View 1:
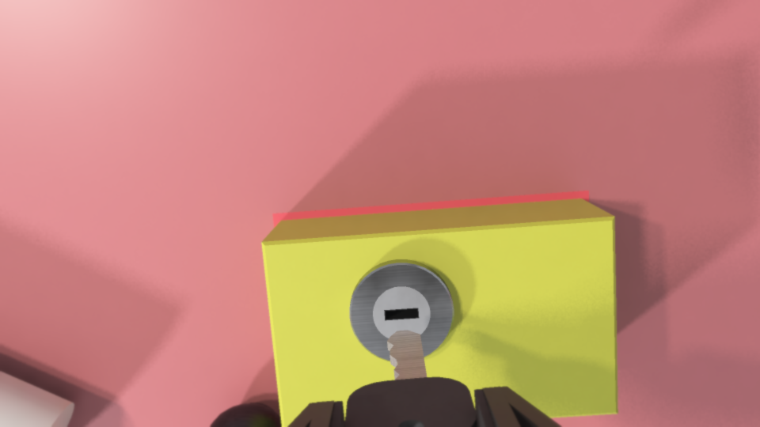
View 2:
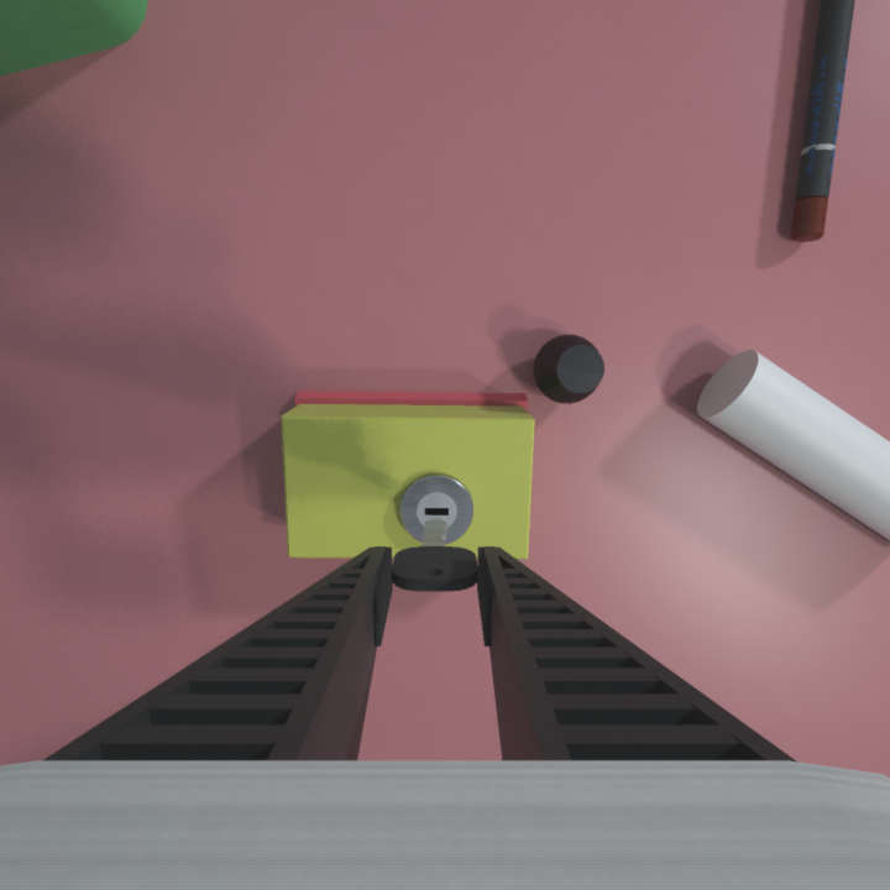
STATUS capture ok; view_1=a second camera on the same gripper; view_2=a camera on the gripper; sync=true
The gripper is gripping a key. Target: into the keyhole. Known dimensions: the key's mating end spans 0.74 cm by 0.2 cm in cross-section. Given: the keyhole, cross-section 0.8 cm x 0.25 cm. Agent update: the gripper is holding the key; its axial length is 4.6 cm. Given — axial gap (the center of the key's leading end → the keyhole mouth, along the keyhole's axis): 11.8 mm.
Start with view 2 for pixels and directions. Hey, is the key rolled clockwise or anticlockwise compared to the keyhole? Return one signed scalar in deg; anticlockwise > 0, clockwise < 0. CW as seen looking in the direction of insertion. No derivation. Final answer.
0.8

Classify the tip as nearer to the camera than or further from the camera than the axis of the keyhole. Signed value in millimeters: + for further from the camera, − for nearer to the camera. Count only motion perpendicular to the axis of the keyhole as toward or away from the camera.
-1

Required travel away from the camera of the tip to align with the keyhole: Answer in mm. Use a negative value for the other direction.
1

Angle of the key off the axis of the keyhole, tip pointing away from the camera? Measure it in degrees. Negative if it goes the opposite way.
1.5

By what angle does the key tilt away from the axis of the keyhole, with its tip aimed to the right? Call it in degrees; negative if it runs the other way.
1.0
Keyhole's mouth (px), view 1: (401,314)
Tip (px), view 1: (402,334)
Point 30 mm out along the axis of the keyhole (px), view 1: (403,365)
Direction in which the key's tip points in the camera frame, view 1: [0.00, -0.20, 0.98]
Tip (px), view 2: (437,521)
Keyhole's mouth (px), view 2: (436,511)
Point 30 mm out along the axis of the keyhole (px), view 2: (437,546)
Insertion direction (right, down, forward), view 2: [-0.02, -0.21, 0.98]
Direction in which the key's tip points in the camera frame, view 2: [0.00, -0.19, 0.98]
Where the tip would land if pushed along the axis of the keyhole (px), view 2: (436,509)
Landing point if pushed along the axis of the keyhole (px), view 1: (401,316)

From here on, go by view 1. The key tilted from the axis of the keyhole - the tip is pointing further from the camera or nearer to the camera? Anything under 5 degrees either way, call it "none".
none
